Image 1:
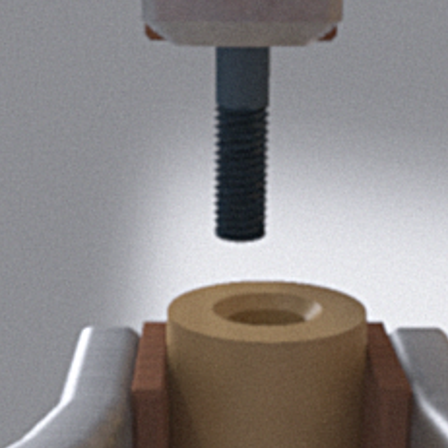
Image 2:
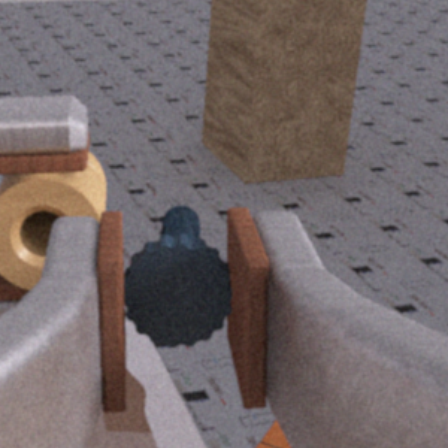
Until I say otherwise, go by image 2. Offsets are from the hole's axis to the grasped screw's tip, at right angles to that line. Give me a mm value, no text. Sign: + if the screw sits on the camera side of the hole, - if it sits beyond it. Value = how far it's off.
3

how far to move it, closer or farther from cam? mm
farther, 3 mm

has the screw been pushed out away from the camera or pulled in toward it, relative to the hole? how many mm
pulled in toward the camera, 3 mm

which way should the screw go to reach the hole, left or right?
left

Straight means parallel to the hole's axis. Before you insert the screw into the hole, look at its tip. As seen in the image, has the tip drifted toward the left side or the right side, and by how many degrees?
The right side, 4 degrees

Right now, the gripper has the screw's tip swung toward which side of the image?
Right
